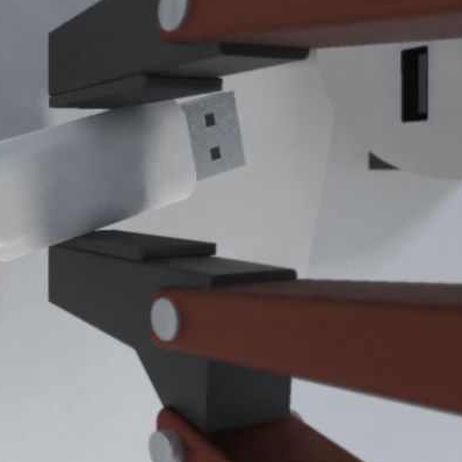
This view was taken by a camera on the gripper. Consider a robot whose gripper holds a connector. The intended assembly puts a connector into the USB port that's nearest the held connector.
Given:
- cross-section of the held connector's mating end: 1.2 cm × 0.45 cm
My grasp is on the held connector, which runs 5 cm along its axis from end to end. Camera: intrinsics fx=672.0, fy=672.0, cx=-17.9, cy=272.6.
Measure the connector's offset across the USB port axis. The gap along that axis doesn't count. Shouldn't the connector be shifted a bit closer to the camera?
Yes

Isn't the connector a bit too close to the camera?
No
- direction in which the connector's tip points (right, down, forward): [0.89, -0.31, 0.32]
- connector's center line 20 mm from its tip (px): (128, 161)

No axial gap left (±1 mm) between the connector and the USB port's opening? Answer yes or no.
no
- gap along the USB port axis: 34.6 mm

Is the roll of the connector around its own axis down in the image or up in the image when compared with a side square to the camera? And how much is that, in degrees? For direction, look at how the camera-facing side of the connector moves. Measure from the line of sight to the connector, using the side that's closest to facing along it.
8.5° down

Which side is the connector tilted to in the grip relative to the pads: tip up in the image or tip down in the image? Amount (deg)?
14.6° up
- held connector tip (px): (230, 128)
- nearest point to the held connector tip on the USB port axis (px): (254, 104)

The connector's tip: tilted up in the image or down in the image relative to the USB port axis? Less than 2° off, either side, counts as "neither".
up

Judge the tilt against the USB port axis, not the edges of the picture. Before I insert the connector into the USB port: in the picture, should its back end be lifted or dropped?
Lifted
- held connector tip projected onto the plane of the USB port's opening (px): (385, 108)
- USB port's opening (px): (414, 84)
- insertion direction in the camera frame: [0.92, -0.18, 0.34]
